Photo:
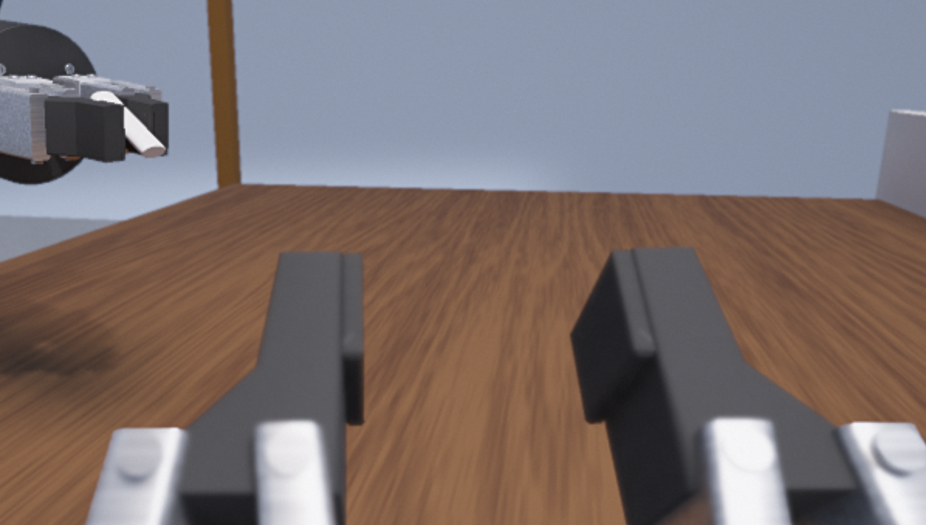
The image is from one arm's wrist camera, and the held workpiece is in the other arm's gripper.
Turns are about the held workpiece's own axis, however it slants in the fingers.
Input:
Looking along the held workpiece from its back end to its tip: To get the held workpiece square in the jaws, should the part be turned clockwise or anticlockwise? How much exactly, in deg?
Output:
Clockwise, 5 deg
